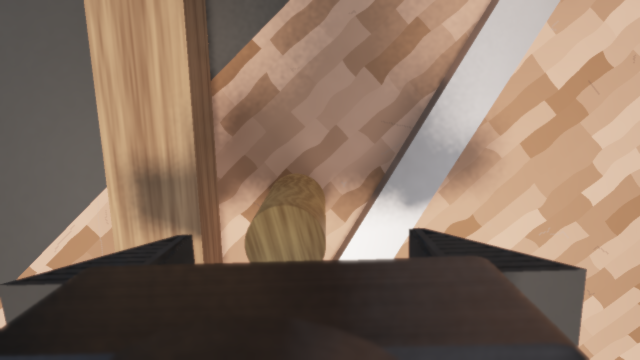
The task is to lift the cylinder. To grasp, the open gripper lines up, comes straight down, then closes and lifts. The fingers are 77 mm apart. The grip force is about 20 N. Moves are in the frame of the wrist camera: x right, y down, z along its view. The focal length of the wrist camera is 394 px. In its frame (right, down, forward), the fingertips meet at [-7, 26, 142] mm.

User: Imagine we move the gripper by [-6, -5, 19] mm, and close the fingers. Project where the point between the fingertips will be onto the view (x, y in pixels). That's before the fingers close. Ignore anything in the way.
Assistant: [288, 231]

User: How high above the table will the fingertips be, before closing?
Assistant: 34 mm

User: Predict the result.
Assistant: It's held firmly, and lifts cleanly.
